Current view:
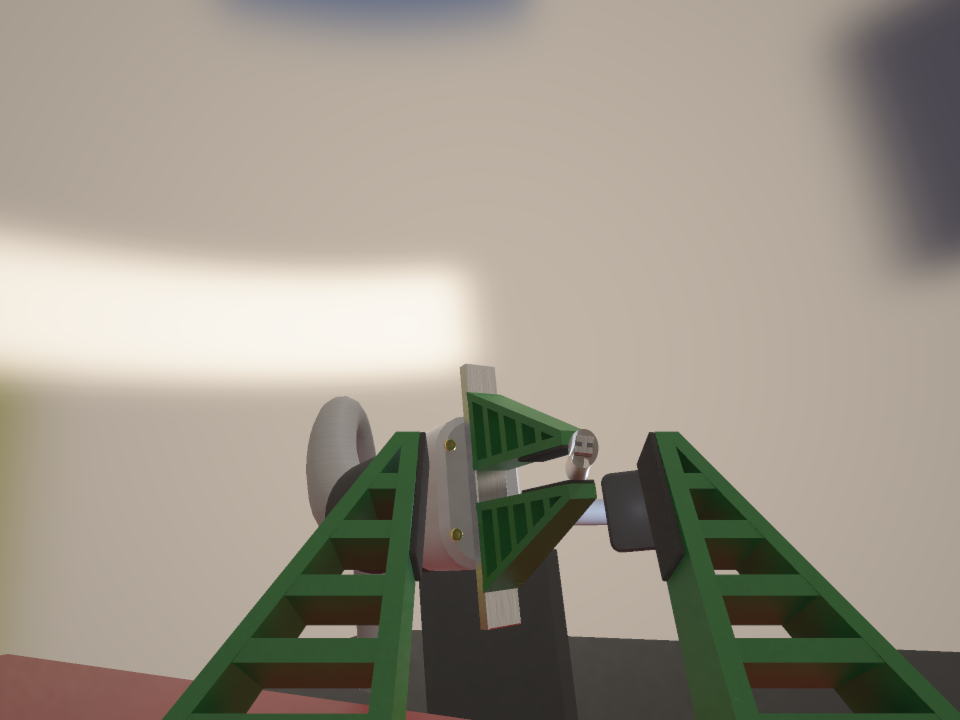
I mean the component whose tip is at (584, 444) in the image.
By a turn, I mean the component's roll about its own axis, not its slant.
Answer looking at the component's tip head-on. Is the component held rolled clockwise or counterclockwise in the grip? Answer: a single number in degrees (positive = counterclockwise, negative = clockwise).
-13
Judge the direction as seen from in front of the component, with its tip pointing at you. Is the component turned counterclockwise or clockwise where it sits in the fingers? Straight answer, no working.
clockwise
